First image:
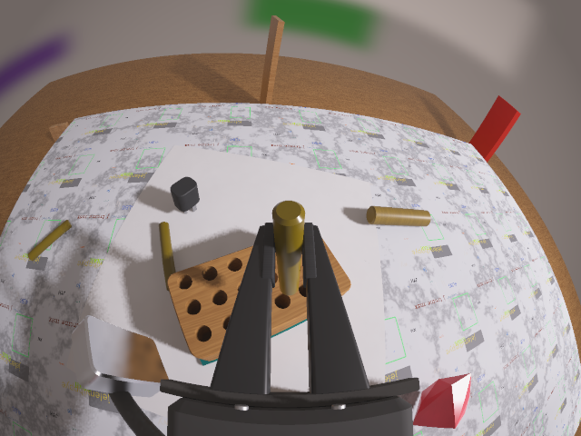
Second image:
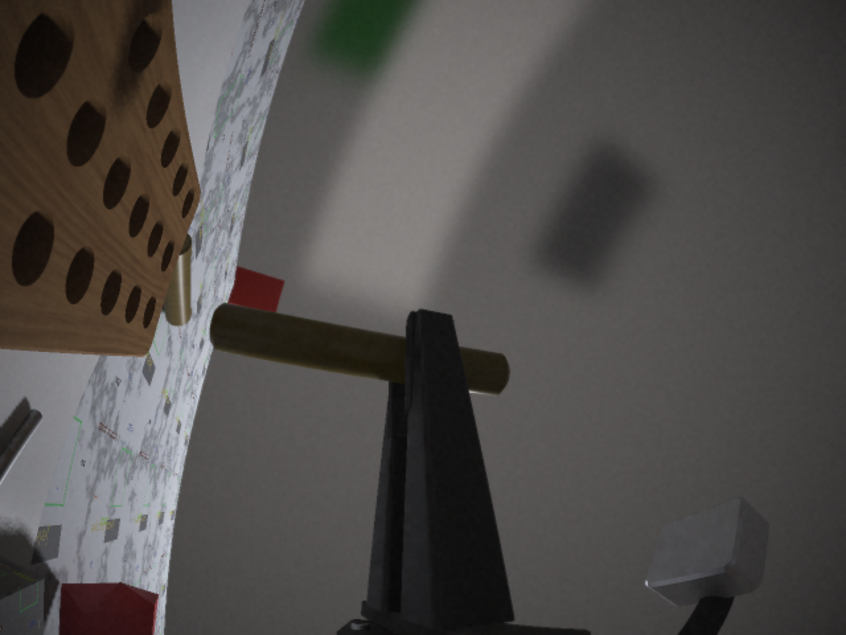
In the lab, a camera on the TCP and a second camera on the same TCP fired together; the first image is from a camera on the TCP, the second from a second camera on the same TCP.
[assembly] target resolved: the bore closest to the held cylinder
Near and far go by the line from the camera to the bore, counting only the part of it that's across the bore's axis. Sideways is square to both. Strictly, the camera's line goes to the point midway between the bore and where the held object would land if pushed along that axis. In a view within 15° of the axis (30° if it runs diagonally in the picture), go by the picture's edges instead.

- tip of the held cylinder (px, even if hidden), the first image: [289, 287]
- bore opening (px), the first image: [282, 300]
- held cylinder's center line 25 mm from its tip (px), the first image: [288, 273]
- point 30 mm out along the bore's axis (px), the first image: [288, 289]
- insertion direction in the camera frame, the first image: [-0.17, 0.60, 0.78]
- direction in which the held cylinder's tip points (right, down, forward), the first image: [0.00, 0.61, 0.79]
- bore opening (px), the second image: [111, 292]
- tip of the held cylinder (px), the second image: [214, 325]
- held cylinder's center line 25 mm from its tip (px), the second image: [298, 341]
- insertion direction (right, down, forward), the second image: [-0.89, -0.28, -0.37]
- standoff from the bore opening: 34 mm
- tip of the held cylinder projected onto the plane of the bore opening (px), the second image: [111, 292]
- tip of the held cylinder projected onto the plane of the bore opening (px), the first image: [282, 301]
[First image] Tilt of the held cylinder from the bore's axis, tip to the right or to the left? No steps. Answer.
right
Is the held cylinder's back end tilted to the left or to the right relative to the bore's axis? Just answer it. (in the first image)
left
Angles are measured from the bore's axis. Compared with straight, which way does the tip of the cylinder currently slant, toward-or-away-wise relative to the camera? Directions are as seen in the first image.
Away from the camera
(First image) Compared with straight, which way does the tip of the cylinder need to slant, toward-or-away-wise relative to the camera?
Toward the camera
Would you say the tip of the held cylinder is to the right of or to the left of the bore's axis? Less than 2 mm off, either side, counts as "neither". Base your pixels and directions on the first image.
neither
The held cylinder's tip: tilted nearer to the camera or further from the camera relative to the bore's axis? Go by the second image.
further
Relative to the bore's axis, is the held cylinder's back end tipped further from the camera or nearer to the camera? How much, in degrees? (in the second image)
8° nearer
